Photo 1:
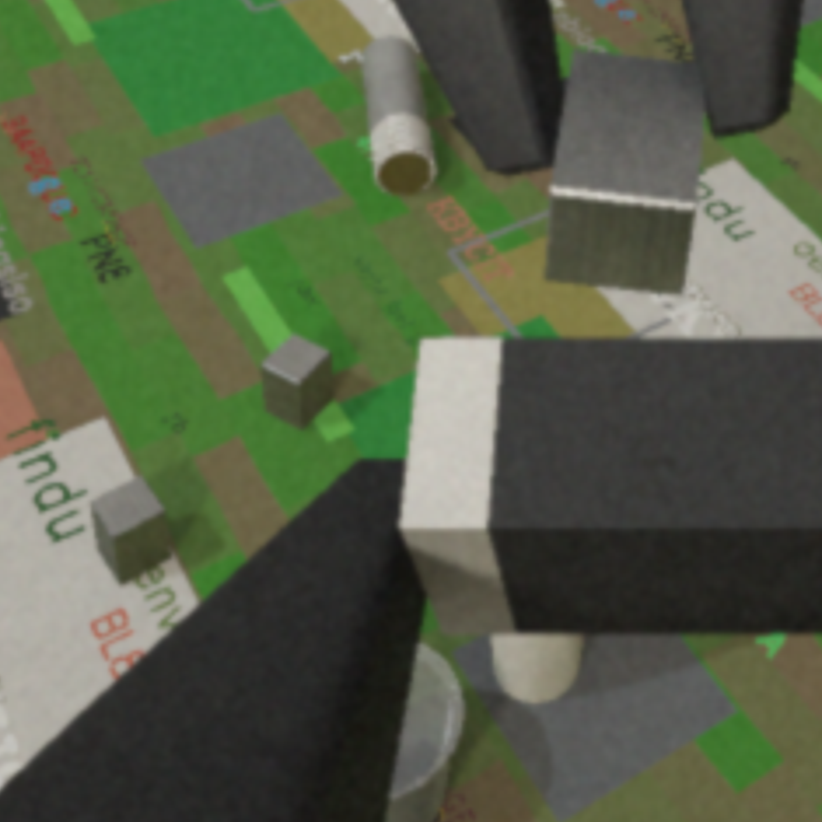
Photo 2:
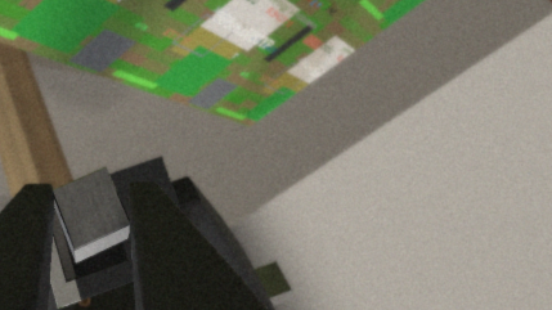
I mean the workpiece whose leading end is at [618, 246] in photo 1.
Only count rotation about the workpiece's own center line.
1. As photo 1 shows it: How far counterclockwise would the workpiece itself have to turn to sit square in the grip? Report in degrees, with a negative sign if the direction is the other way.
23
